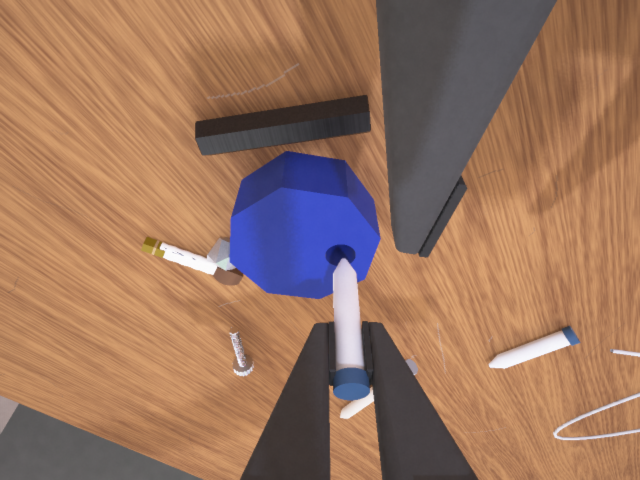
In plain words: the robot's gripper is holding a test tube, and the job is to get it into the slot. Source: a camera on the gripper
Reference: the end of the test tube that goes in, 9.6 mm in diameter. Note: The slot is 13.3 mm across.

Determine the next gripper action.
Shift the test tube 1.3 mm left. Then push it straight in.
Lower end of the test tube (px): [343, 260]
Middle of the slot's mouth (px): [340, 255]
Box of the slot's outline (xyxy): [325, 244, 355, 266]
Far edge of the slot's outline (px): [341, 266]
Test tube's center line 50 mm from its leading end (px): [350, 368]
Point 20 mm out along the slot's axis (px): [342, 291]
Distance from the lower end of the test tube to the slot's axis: 1.4 mm
